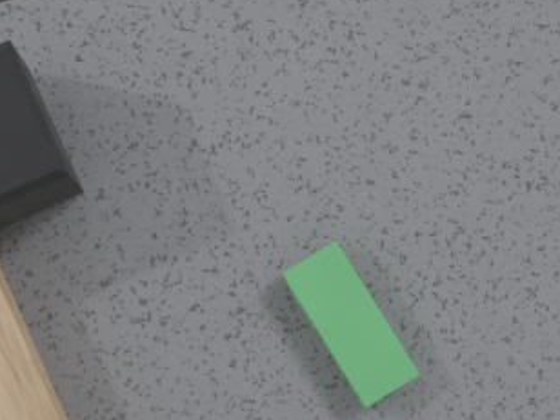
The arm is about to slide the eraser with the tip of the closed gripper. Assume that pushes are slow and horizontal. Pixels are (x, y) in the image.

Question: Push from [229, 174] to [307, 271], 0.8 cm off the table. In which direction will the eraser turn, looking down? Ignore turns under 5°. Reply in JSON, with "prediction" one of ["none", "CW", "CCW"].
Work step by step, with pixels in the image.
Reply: In the image, it goes mostly down.
The center of mass is at [349, 324].
The push's line passes through the center of mass.
Pushing down, through the center of mass, slides it with almost no turn.
Answer: {"prediction": "none"}
